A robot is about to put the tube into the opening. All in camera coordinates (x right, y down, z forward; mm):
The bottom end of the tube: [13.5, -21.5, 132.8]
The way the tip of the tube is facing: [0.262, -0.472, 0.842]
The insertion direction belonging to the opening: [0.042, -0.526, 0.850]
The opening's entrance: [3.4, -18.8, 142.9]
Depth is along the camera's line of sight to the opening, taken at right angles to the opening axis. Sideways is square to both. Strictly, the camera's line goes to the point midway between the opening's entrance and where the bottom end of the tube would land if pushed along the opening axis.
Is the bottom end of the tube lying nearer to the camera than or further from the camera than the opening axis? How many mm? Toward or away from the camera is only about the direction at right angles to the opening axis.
7 mm nearer

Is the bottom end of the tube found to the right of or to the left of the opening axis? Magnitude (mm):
11 mm right

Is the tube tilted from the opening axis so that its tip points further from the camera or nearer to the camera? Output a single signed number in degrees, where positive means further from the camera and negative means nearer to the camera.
+3

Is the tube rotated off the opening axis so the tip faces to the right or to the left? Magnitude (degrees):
13 degrees right
